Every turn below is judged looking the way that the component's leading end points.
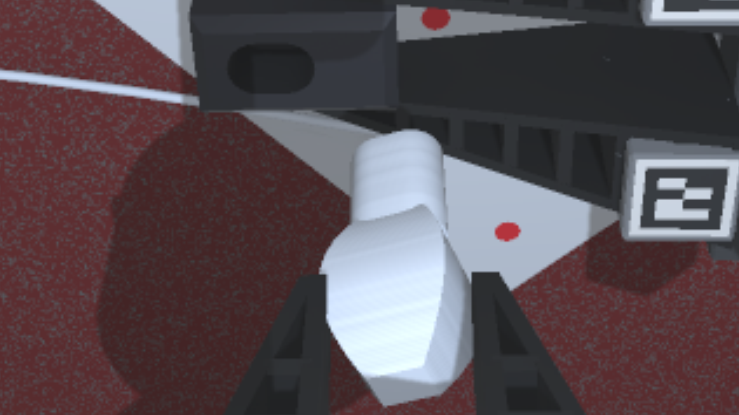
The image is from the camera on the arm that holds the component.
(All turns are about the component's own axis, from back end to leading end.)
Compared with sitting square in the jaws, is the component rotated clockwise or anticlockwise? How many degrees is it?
anticlockwise, 19.3°

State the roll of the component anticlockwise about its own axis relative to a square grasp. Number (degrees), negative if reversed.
+19.3
